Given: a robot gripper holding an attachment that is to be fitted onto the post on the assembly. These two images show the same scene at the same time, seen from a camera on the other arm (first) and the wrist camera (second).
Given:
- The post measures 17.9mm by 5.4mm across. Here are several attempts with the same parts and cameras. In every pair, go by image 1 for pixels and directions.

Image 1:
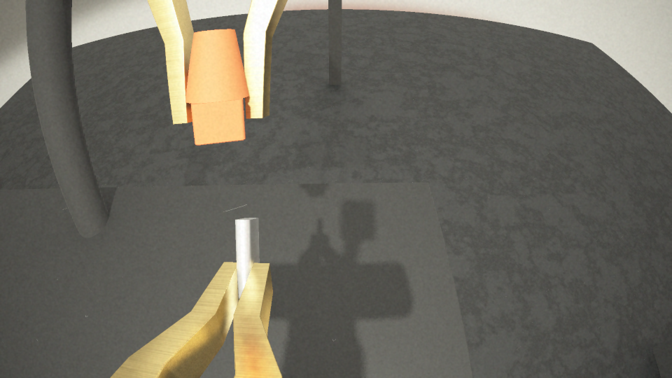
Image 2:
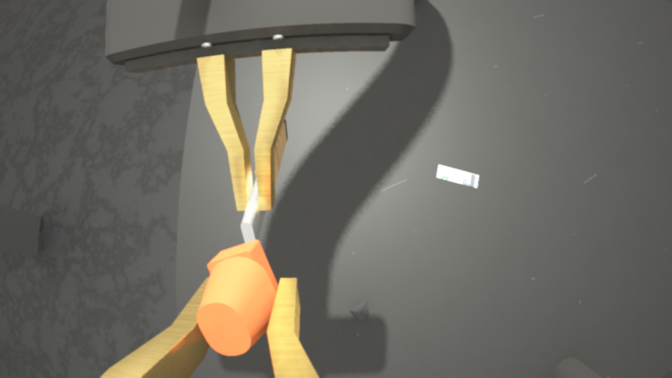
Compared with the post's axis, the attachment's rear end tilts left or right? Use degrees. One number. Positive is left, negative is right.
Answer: 7
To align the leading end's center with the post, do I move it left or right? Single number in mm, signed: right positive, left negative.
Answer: 10.3
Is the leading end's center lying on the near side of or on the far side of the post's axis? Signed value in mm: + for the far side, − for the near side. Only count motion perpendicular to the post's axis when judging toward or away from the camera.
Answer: -3.4
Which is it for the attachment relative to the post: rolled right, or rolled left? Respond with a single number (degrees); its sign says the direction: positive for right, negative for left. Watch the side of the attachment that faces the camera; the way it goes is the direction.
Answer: 18
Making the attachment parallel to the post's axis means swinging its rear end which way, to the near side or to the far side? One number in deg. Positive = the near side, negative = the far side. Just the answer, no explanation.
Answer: -25
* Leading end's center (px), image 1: (220, 132)

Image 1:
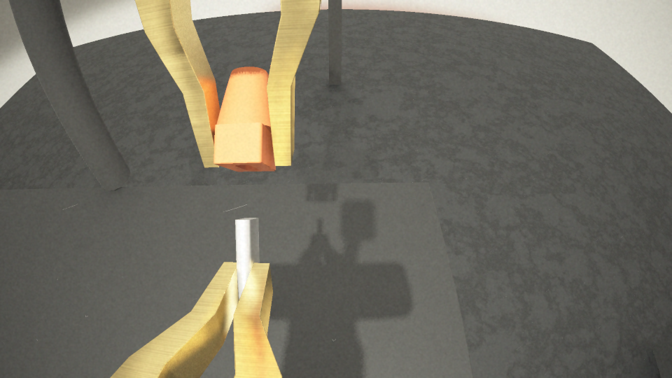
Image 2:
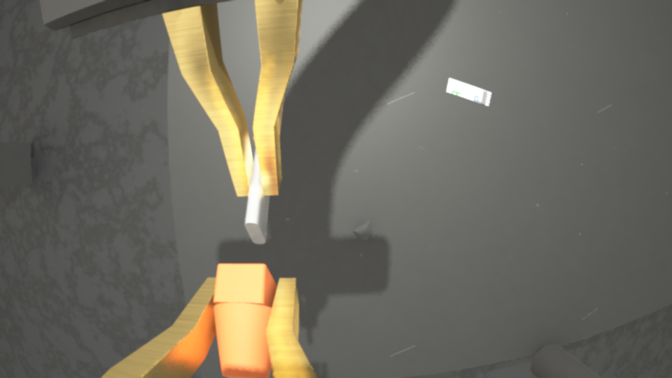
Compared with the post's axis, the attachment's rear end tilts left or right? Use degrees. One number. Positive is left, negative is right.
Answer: 0
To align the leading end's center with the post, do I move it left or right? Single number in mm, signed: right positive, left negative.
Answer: 0.0
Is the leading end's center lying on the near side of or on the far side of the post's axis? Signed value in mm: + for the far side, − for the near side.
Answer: 0.0
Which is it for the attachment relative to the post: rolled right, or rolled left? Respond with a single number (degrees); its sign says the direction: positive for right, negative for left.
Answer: 0
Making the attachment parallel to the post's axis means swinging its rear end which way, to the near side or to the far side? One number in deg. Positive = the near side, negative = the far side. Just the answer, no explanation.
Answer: 0
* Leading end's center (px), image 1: (247, 167)
